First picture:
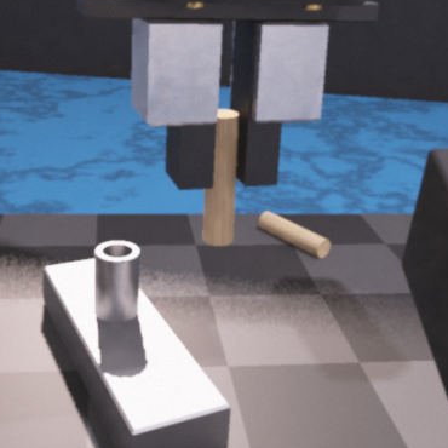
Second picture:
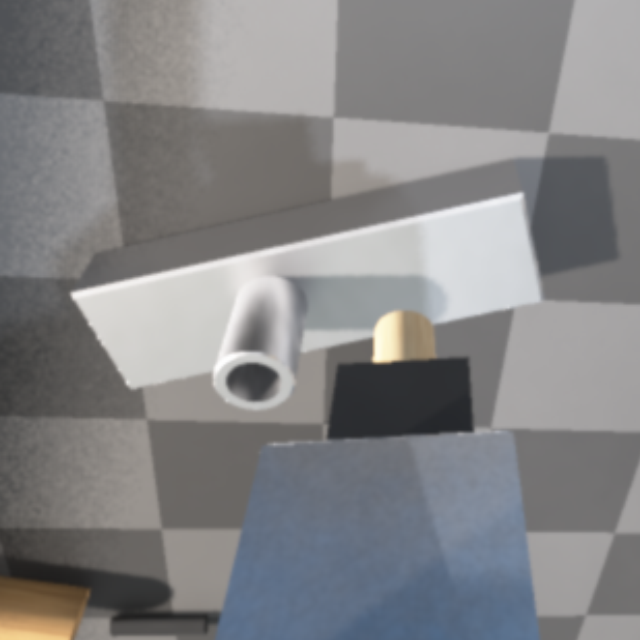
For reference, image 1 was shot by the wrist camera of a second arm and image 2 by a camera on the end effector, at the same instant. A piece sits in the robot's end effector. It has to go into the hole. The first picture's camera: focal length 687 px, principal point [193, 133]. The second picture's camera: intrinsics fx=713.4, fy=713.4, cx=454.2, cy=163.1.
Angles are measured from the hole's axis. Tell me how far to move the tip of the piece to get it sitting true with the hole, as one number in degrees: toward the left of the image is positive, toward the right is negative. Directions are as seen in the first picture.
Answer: 2°
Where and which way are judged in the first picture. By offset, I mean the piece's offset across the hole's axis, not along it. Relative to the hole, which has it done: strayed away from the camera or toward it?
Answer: toward
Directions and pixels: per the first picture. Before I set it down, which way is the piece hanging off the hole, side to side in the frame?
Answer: Right
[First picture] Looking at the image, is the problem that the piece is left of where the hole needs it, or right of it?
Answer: It's right of it.
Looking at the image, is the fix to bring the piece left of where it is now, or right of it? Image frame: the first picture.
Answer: The fix is to bring it left.
